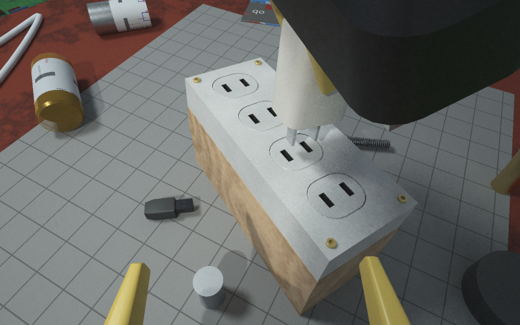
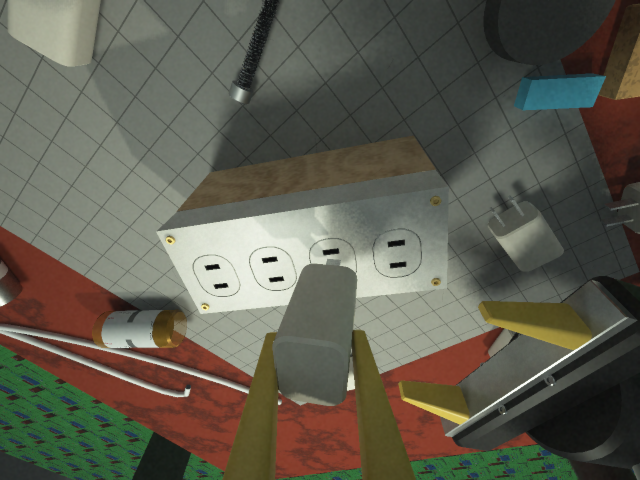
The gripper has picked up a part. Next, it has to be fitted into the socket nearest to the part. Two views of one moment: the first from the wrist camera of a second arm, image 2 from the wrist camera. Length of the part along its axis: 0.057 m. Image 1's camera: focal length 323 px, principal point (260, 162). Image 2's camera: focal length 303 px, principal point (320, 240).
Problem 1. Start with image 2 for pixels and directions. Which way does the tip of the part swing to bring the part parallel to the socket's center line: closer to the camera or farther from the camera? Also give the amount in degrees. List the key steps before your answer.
If it were straight, the part would be seen about 37° from end-on
It's seen about 36° from end-on
Its rear end leans 37 - 36 = 1° closer to the camera, so its tip points farther from the camera
=> 1° closer

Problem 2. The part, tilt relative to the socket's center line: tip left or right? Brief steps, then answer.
Tip at (334, 271)
50 mm back along its center line: (313, 357)
If it were straight, that would be at (330, 362)
The difference has a component of 16.5 px left
At about 3.01 px/mm, that's 16.5 / 3.01 = 5.5 mm
Its rear end leans asin(5.5 / 50) = 6° that way, so its tip points right
=> Right

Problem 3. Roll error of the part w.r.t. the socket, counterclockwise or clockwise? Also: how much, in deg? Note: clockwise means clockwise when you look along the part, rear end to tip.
11° clockwise
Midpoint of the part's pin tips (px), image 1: (301, 140)
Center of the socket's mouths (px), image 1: (296, 151)
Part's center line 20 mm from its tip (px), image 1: (308, 106)
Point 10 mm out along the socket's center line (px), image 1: (300, 137)
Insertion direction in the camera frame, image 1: [-0.09, 0.65, 0.76]
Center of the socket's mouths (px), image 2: (333, 262)
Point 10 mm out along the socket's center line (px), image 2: (332, 274)
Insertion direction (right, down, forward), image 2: [0.06, -0.52, 0.85]
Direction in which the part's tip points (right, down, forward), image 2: [0.17, -0.48, 0.86]
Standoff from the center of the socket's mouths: 8.4 mm
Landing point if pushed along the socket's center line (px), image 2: (334, 261)
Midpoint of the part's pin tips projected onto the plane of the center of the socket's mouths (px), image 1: (298, 151)
